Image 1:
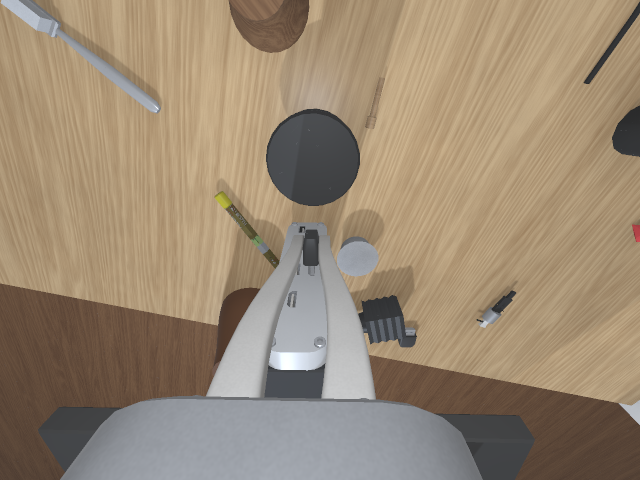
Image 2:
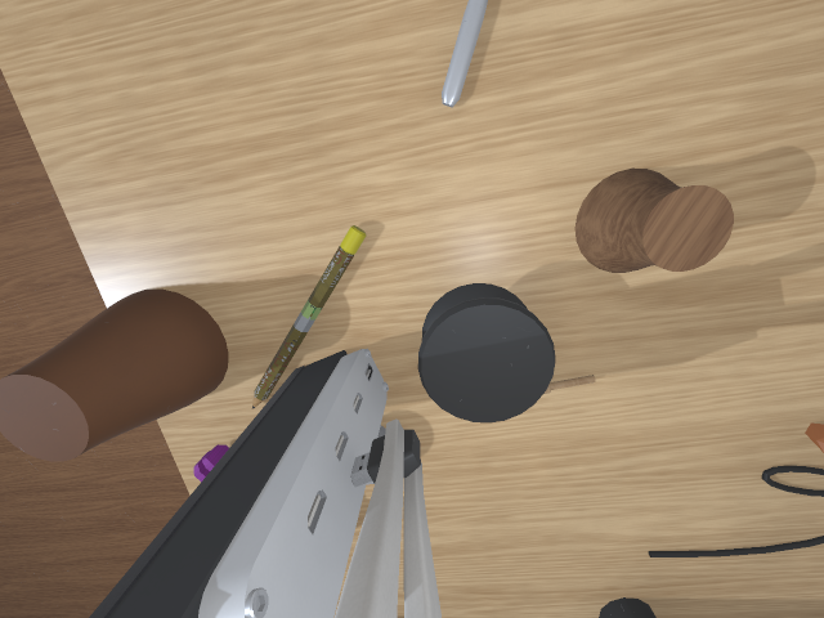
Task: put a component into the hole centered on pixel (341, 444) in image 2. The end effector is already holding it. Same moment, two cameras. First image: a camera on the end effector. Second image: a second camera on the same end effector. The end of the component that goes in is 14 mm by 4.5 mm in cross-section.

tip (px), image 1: (311, 270)
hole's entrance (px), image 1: (296, 269)
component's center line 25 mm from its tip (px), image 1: (311, 237)
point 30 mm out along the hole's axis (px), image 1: (294, 231)
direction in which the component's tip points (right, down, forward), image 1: [0.00, 0.90, 0.43]
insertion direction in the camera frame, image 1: [0.00, 0.88, 0.48]
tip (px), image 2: (355, 470)
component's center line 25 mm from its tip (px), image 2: (410, 449)
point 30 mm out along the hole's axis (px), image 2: (407, 420)
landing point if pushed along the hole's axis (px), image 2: (351, 471)
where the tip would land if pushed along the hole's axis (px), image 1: (311, 272)
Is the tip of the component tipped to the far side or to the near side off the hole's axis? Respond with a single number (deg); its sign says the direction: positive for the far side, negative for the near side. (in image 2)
-2
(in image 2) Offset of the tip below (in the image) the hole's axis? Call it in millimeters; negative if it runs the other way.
11.3
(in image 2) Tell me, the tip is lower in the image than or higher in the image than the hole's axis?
lower
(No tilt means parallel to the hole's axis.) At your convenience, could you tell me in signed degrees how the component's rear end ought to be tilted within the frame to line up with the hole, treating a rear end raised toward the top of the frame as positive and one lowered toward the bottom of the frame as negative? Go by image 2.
-2°
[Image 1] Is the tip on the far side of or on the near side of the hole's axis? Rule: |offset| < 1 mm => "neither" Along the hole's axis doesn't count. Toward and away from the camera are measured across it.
near side
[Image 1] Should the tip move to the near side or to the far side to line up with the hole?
far side
